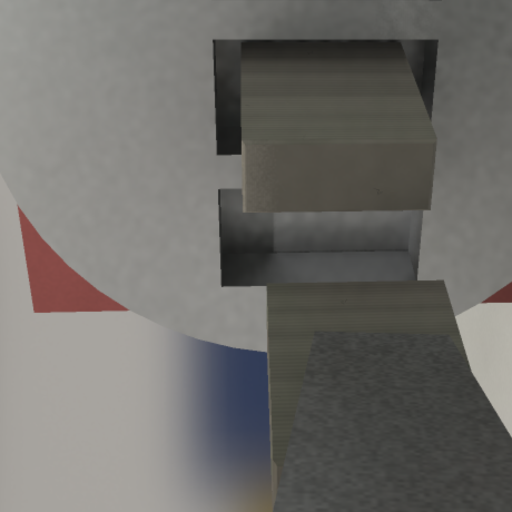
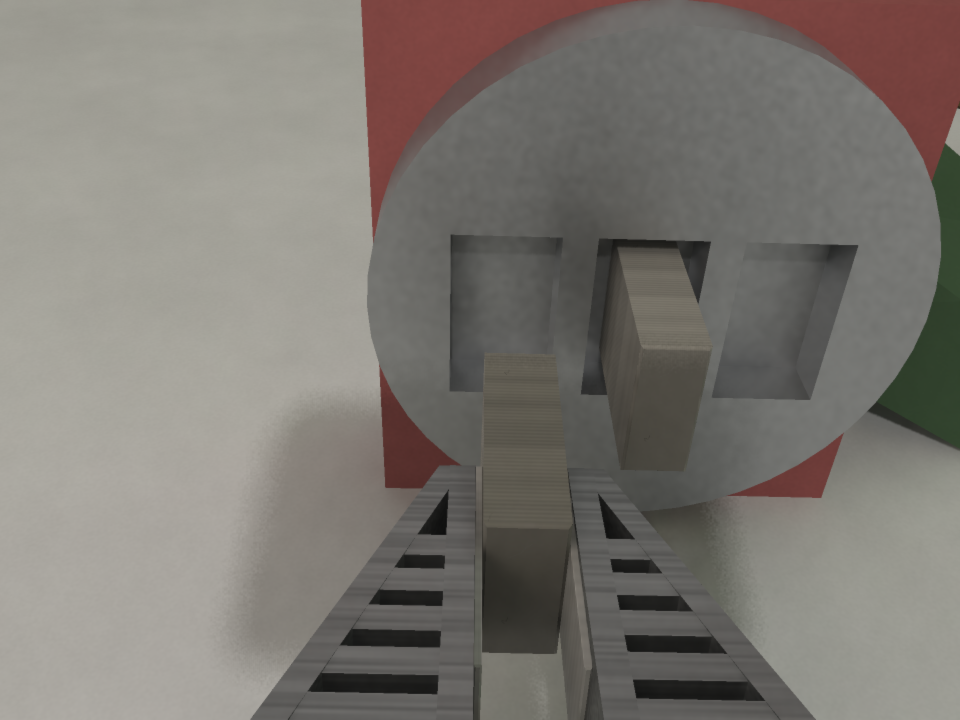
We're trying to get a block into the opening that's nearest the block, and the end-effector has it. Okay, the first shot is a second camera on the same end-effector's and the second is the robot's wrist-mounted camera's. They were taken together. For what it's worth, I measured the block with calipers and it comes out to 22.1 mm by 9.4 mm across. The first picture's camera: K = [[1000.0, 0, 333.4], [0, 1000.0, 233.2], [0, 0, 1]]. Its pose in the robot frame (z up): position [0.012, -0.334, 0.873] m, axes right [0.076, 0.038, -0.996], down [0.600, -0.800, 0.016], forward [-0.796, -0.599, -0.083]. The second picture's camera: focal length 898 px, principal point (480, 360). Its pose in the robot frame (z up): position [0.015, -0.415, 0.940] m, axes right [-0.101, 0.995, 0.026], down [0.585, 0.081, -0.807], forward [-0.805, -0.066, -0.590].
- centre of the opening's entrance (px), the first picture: (321, 237)
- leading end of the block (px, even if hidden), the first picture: (353, 310)
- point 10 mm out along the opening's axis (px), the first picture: (326, 276)
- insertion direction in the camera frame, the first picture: [-0.08, -0.52, 0.85]
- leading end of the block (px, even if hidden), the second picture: (515, 416)
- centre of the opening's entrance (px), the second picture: (502, 319)
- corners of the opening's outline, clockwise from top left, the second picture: (450, 234), (563, 237), (549, 393), (449, 391)
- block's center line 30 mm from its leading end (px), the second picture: (522, 585)
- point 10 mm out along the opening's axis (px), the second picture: (503, 356)
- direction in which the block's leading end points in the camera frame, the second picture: [0.01, -0.59, 0.81]
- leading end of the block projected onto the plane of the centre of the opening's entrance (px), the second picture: (512, 333)
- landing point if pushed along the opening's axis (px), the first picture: (340, 227)
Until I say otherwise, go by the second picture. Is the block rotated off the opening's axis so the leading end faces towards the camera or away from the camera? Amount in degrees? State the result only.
0°
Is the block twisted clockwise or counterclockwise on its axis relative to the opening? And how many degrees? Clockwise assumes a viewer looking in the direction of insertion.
0°
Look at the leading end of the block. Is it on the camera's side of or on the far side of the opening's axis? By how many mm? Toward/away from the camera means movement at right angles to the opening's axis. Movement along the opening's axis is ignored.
far side, 2.9 mm
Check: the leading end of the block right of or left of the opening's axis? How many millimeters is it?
right, 1.4 mm
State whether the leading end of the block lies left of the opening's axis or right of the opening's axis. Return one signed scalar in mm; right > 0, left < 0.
1.4
